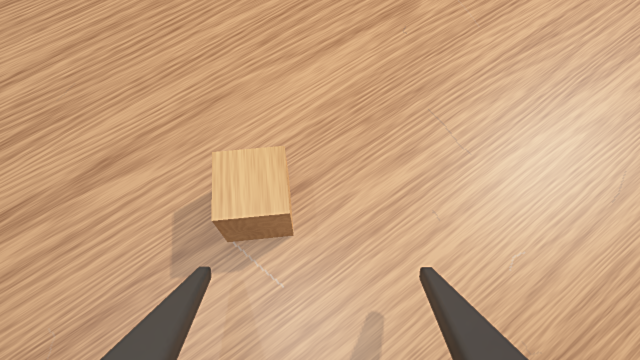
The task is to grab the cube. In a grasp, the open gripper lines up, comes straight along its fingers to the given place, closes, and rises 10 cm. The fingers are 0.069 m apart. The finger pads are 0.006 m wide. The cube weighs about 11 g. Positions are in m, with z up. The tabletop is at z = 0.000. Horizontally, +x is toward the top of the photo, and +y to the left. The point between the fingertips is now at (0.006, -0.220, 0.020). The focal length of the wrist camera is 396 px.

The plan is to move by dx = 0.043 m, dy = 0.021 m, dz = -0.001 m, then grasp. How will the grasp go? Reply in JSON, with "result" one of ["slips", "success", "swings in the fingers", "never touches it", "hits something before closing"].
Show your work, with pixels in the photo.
Open fingertips: (168, 159) and (351, 160)
Their height above the table: 0.018 m
Way in: clear.
The fingers overlap it by 0.014 m from their tips.
Width at the pads: 0.025 m
Once gripped, the pads press on it head-on.
Weight: about 11 g
Center of mass: (254, 195)
The pads can hold that.
Answer: {"result": "success"}
